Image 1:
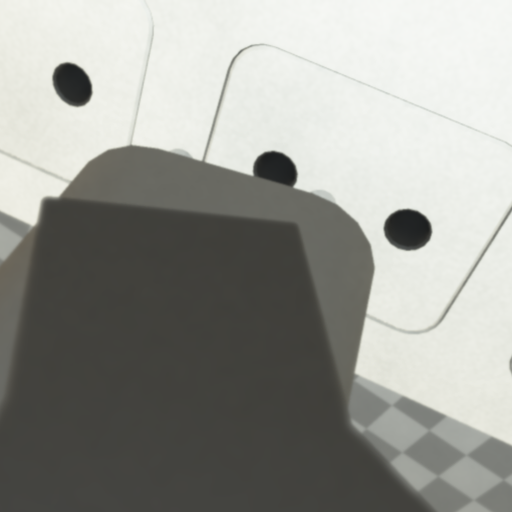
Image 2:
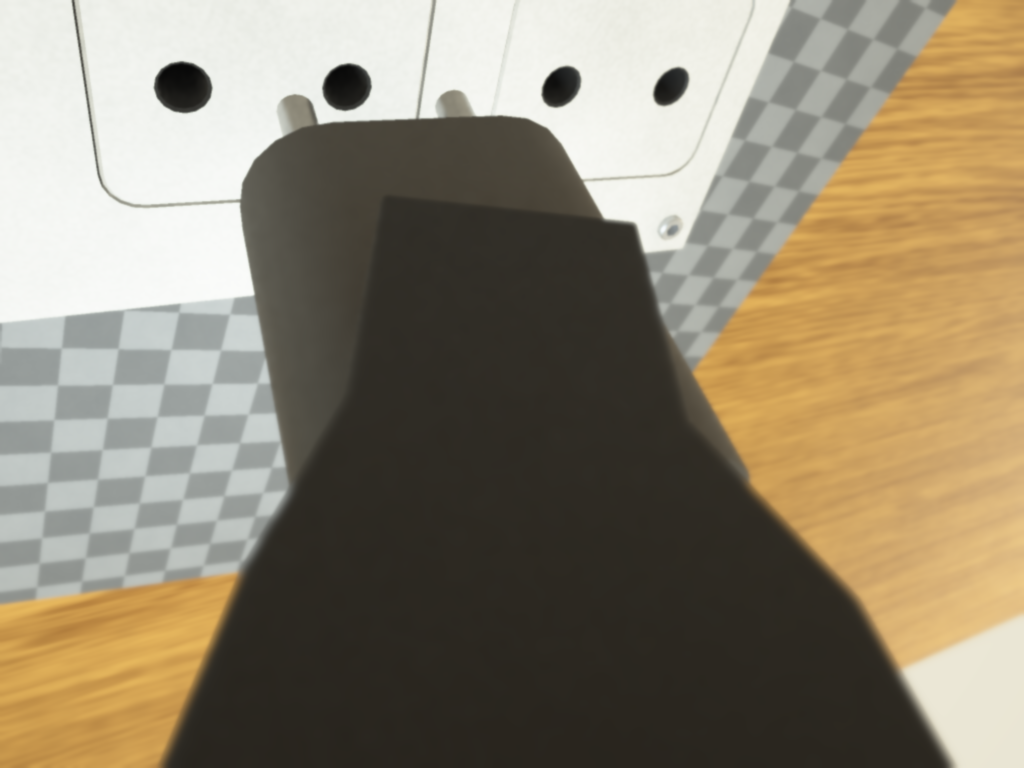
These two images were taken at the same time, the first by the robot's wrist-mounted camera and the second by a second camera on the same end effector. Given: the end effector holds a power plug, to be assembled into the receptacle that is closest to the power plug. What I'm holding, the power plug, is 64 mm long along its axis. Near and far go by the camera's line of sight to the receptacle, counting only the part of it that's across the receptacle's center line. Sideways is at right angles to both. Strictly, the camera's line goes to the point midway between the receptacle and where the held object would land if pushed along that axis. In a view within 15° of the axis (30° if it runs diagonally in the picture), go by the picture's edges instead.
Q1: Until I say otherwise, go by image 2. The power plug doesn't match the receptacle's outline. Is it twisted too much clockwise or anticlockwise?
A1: anticlockwise
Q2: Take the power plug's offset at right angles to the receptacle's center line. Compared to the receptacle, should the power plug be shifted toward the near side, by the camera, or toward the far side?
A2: Toward the near side, 5.8 mm.
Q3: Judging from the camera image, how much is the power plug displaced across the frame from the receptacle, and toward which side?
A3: 10.0 mm toward the right
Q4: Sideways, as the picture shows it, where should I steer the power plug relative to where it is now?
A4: Further left
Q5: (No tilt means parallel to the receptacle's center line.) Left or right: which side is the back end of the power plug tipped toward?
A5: Left
